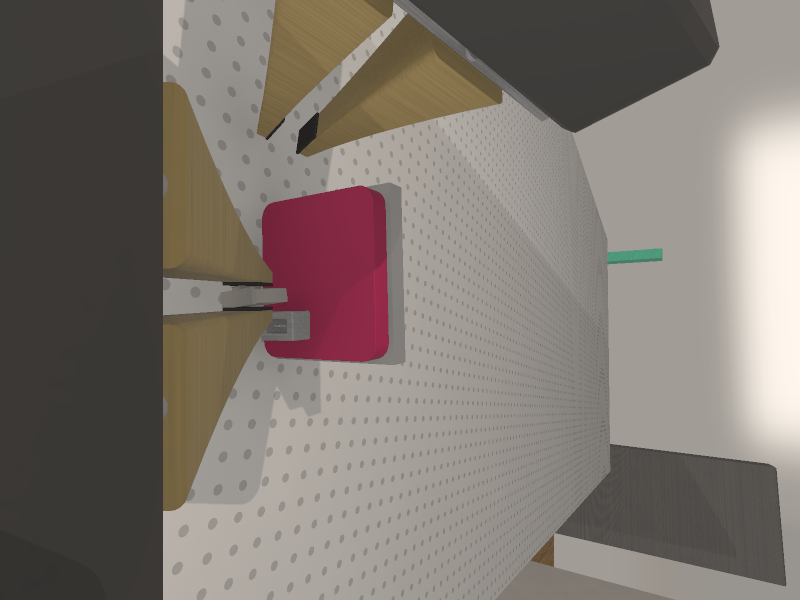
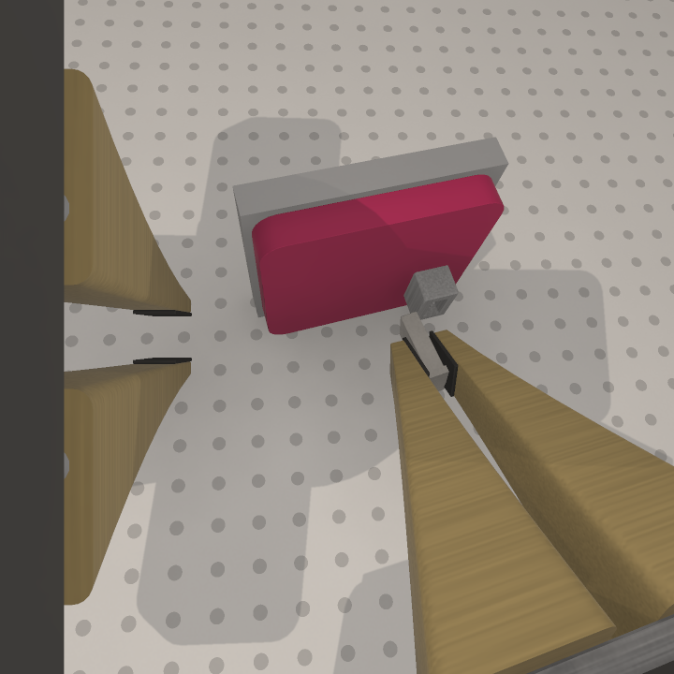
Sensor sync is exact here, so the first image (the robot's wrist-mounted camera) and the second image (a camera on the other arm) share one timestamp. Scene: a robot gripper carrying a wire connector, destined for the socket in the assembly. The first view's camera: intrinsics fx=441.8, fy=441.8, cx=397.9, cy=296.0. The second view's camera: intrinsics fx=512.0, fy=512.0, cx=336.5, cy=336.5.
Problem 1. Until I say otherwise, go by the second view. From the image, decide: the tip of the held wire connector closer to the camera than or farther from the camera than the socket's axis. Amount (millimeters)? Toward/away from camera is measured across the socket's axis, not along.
7 mm closer
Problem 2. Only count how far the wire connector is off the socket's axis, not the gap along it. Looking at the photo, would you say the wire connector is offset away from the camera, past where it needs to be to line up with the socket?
No
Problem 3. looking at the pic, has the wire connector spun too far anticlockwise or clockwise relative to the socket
anticlockwise
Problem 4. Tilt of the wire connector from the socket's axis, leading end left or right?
left
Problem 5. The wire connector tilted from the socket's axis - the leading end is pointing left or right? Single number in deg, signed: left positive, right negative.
6
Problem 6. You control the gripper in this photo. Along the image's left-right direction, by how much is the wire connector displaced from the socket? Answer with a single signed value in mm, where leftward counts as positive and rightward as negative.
+9 mm
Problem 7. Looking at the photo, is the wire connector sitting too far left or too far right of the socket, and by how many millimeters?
Too far left, 9 mm
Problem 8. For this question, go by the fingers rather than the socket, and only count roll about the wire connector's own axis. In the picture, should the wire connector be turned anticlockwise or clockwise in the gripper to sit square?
clockwise
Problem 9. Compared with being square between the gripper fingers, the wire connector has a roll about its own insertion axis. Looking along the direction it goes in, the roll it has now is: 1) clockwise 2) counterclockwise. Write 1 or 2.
2
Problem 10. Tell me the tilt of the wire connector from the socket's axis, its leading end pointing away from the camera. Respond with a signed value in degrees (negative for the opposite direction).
9
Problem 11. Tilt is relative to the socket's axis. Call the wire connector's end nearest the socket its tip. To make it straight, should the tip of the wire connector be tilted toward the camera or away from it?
The tip should be tilted 9° toward the camera.
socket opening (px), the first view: [276, 326]
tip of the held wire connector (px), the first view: [275, 296]
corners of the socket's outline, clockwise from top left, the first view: [266, 319], [286, 318], [287, 333], [266, 333]
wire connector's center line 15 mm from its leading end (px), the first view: [248, 297]
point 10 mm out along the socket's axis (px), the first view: [255, 327]
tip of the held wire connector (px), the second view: [407, 322]
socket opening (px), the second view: [435, 308]
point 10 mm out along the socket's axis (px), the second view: [446, 337]
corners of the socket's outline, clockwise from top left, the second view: [431, 302], [448, 298], [438, 313], [422, 316]
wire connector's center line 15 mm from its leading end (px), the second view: [428, 365]
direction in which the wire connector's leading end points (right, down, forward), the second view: [-0.32, -0.82, 0.48]
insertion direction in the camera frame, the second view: [-0.28, -0.91, 0.32]
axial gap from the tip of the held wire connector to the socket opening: 4 mm
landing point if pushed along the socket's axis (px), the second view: [403, 311]
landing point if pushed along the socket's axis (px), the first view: [282, 296]
